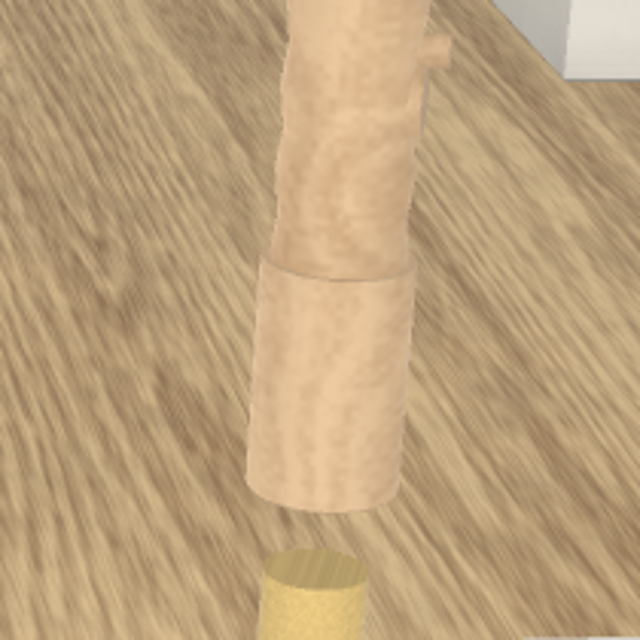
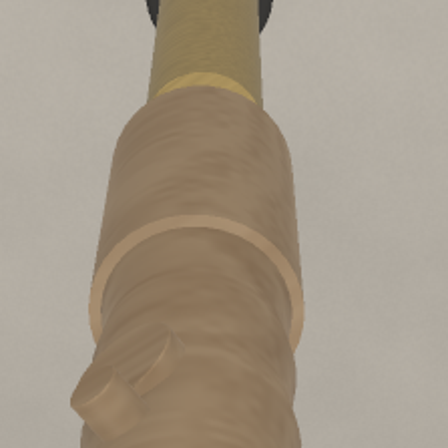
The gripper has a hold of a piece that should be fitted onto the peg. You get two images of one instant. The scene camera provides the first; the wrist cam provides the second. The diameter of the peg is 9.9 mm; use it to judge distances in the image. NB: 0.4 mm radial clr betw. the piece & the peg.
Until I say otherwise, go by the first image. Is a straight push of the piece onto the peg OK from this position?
Yes. It's lined up and straight, so slide it straight on.
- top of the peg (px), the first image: (315, 569)
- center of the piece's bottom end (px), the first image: (321, 486)
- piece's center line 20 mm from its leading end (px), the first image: (337, 277)
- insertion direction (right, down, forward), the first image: [-0.06, 0.88, 0.46]
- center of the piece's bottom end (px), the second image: (202, 175)
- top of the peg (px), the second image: (203, 133)
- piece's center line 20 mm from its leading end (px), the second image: (197, 301)
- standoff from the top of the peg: 8.3 mm
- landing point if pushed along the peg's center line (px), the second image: (203, 133)
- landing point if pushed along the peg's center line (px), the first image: (315, 569)
